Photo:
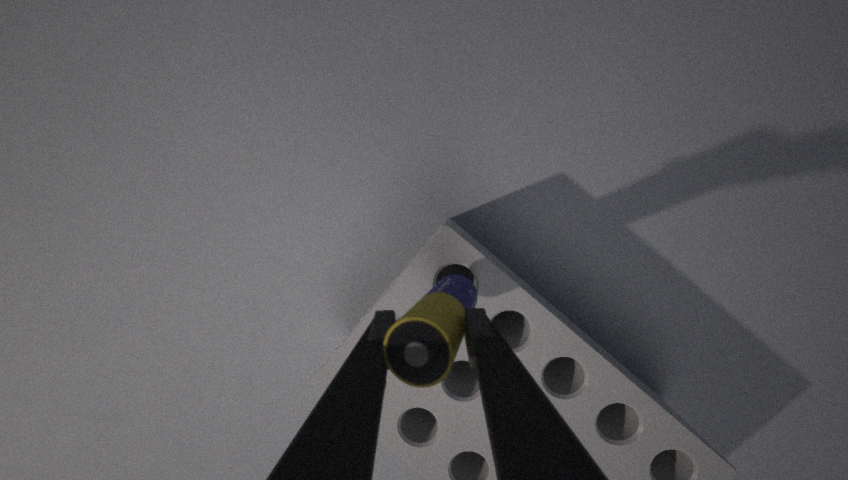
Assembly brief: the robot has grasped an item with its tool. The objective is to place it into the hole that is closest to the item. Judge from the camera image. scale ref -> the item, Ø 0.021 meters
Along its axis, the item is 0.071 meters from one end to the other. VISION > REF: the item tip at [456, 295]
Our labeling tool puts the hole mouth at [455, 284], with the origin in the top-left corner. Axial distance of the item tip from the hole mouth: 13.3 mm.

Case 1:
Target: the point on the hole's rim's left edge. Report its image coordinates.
[435, 284]
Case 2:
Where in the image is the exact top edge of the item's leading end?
[456, 274]
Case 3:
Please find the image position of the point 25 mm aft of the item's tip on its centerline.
[446, 309]
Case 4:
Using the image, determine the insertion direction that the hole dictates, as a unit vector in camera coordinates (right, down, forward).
[0.09, -0.11, 0.99]
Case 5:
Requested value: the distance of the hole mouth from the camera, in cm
17.8 cm
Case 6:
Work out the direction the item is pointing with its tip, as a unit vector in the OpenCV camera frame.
[0.25, -0.07, 0.96]
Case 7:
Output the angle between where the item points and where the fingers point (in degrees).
22 degrees
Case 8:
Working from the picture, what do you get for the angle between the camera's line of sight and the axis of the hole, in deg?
14 degrees
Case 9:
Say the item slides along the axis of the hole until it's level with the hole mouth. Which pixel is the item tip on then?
[456, 288]
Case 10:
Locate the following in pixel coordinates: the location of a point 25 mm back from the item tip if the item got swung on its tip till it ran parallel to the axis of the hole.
[456, 312]
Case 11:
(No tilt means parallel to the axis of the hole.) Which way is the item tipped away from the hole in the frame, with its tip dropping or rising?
dropping
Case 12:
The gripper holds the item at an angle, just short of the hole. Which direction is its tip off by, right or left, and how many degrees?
Right, 9 degrees
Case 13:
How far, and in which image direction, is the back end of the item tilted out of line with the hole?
9° to the left
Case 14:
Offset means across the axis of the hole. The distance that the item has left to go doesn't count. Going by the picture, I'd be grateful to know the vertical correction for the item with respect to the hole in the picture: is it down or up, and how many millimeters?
Up, 2.1 mm
